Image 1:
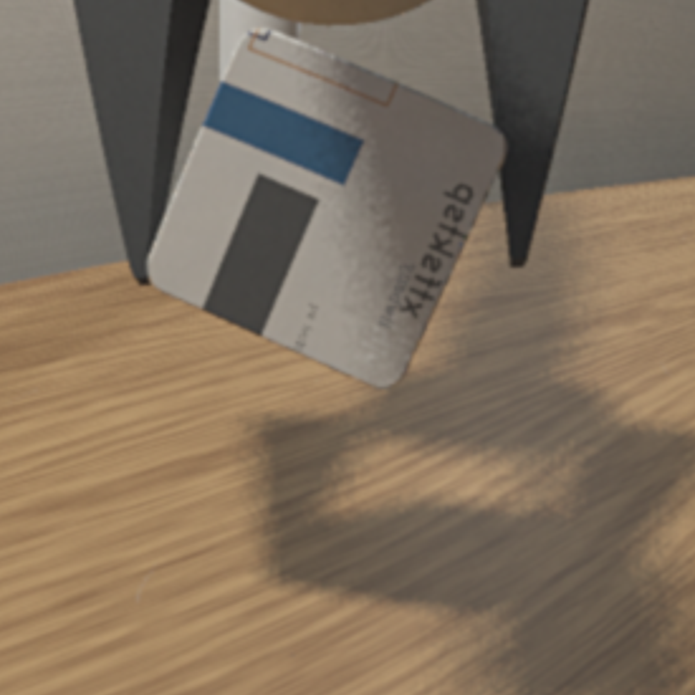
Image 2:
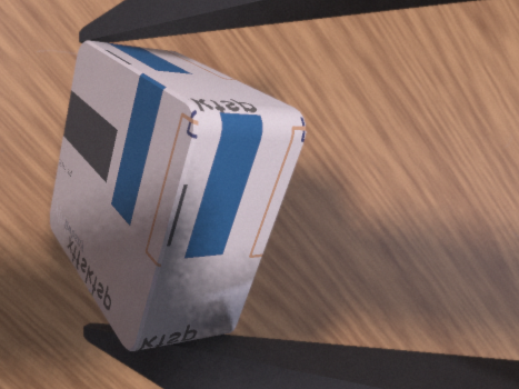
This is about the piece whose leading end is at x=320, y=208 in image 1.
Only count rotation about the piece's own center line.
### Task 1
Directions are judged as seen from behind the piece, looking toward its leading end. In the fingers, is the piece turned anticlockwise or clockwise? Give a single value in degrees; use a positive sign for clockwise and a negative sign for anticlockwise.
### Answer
-27
